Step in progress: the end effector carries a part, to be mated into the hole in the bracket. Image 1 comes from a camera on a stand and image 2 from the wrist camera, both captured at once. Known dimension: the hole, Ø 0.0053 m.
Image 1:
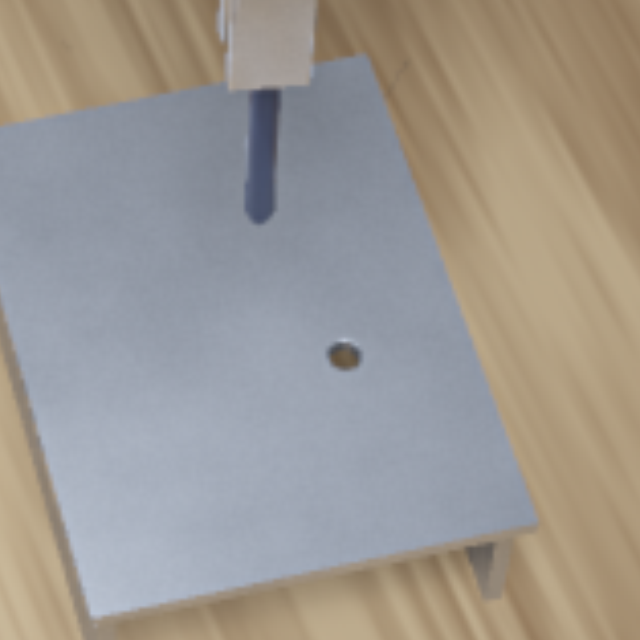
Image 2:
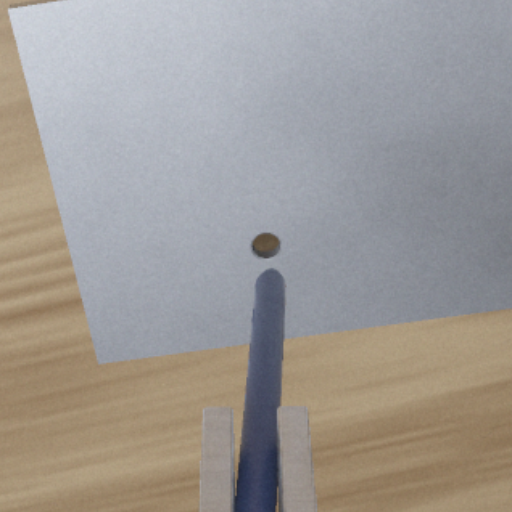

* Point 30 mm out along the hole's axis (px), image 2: (270, 327)
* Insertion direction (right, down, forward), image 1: [0.01, 0.59, 0.81]
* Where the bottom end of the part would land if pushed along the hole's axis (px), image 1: (246, 363)
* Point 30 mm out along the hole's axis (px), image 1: (357, 251)

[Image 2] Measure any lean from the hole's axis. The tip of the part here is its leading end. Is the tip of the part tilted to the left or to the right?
The tip is tilted to the right.

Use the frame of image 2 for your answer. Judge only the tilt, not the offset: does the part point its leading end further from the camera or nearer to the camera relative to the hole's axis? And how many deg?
2 degrees further

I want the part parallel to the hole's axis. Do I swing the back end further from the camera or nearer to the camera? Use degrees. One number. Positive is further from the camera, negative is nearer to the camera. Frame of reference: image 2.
2
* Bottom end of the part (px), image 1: (259, 217)
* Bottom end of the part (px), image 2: (271, 276)
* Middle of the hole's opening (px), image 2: (266, 246)
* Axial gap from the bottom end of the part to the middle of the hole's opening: 42 mm
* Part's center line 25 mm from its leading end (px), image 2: (265, 360)
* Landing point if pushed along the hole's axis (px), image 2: (265, 168)
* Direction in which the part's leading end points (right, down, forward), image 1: [0.04, 0.54, 0.84]
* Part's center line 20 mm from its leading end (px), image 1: (262, 147)
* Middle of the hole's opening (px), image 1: (345, 354)

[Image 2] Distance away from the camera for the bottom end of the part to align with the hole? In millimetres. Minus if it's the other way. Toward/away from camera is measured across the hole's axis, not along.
16

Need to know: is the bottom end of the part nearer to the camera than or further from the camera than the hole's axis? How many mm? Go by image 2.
16 mm nearer

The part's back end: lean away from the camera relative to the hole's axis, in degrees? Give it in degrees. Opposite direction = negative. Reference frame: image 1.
-4
